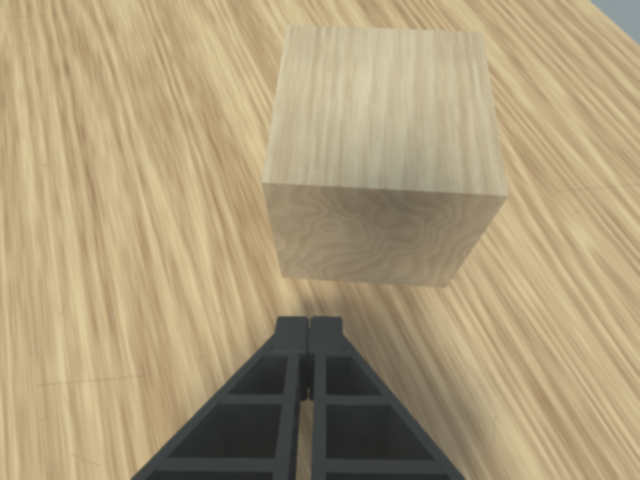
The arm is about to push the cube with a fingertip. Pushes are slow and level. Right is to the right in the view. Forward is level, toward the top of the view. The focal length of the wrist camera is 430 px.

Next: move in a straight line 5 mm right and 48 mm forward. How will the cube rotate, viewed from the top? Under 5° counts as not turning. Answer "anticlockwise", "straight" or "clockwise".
clockwise

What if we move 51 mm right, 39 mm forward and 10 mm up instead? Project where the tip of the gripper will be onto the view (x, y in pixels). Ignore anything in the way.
[466, 214]
